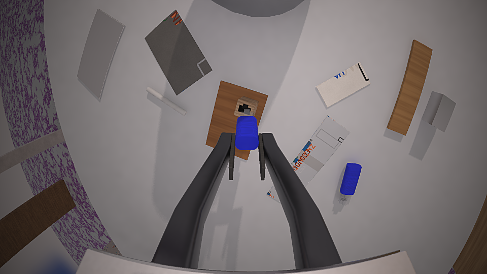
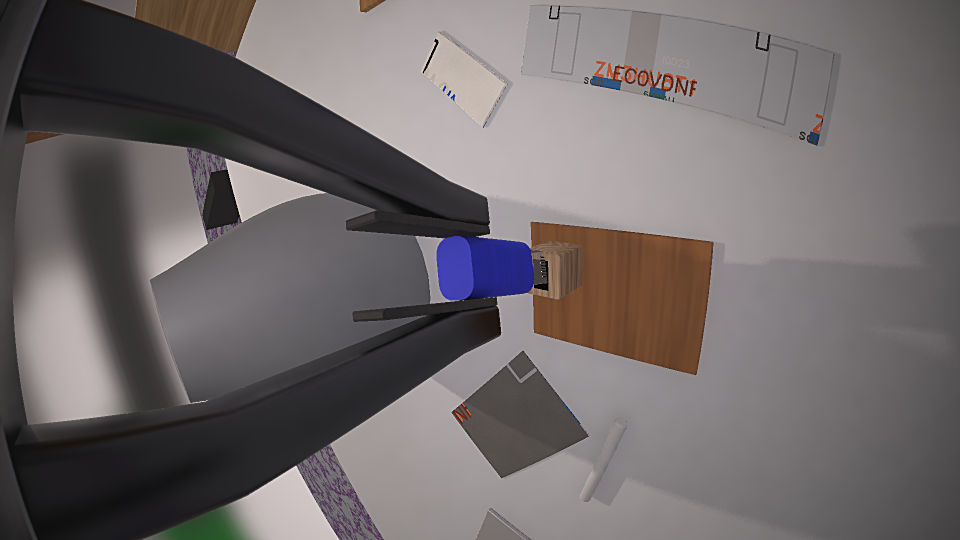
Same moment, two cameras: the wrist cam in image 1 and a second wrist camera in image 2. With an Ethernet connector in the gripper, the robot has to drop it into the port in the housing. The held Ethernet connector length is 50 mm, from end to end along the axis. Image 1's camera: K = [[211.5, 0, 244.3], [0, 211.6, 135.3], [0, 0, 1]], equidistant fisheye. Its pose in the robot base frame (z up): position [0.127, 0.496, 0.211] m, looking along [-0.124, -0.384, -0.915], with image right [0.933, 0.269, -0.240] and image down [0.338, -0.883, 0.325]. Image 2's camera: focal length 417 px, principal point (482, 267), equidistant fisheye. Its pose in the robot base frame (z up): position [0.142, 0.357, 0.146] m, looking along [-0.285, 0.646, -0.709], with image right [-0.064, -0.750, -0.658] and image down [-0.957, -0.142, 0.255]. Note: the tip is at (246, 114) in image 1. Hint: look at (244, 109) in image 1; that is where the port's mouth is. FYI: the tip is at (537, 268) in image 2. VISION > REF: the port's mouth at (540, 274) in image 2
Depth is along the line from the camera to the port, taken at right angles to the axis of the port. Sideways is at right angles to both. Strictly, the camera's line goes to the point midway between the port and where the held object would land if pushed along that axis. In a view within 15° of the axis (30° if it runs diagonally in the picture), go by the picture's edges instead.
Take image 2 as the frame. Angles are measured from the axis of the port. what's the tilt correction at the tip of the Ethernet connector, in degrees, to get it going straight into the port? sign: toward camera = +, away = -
+13.8°
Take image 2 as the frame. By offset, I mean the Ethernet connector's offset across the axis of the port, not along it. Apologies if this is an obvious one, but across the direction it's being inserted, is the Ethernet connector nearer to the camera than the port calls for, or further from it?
nearer
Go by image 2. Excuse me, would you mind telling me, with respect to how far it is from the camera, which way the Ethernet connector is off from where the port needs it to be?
Too near the camera
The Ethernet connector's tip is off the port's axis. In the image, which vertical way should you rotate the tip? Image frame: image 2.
Up
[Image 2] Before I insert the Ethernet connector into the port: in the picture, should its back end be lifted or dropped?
Dropped
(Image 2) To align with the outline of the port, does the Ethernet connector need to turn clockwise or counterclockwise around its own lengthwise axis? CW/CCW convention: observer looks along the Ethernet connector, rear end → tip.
Clockwise
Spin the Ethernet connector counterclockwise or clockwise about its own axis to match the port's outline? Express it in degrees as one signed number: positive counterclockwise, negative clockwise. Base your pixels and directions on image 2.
-14.3
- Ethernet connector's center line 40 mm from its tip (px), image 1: (246, 136)
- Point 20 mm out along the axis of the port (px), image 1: (238, 114)
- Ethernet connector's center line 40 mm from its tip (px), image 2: (474, 268)
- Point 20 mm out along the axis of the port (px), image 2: (508, 290)
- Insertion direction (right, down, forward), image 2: [0.66, -0.25, 0.71]
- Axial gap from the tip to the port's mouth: 5.2 mm
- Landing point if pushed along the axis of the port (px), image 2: (545, 264)
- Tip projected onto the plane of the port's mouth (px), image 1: (248, 113)
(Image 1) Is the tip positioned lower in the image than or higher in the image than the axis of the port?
Lower
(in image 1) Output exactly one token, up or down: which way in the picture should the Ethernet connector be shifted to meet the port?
up
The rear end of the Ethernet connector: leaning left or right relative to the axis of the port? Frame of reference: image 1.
Right
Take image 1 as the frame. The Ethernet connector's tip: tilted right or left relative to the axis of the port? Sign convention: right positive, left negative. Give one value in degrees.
-13.2
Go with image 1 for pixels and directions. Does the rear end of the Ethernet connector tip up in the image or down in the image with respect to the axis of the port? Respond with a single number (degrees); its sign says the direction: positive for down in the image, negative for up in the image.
+10.8
